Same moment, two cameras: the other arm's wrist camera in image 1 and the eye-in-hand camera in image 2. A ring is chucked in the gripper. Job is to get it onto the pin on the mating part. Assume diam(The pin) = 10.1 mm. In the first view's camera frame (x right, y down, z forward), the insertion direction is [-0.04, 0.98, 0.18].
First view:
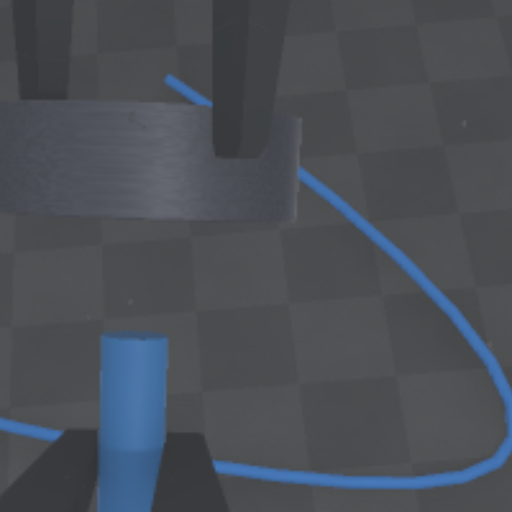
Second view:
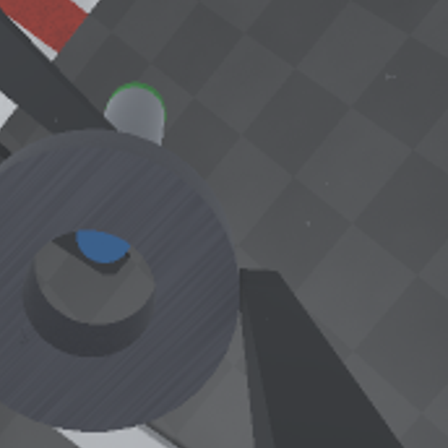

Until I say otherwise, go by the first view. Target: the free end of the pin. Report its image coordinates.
(134, 335)
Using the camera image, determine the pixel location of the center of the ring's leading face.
(138, 215)
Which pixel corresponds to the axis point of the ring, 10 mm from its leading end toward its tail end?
(140, 146)
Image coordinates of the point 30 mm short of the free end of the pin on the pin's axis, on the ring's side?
(140, 131)
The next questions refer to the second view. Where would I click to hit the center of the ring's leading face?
(96, 266)
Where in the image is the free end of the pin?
(104, 236)
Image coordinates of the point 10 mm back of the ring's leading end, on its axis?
(91, 285)
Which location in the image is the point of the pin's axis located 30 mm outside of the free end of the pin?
(90, 289)
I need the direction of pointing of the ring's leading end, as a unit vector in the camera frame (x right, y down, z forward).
[0.04, -0.28, 0.96]
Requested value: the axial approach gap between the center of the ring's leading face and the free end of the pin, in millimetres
17.8 mm
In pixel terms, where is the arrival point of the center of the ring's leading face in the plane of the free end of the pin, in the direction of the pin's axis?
(104, 236)
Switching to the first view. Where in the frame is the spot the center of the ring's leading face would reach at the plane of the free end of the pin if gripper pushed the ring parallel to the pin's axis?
(134, 335)
